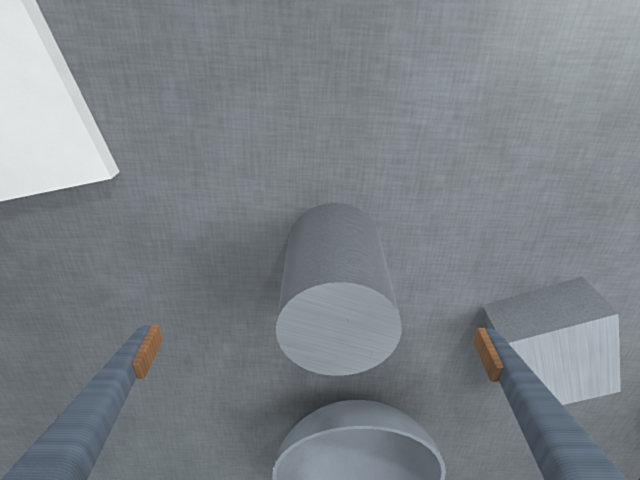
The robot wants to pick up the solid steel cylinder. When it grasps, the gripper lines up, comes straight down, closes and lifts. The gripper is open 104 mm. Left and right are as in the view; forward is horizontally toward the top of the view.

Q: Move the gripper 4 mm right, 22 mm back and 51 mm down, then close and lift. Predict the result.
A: It's held firmly, and lifts cleanly.

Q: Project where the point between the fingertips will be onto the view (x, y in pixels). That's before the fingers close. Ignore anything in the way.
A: [327, 291]

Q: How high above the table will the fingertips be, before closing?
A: 48 mm
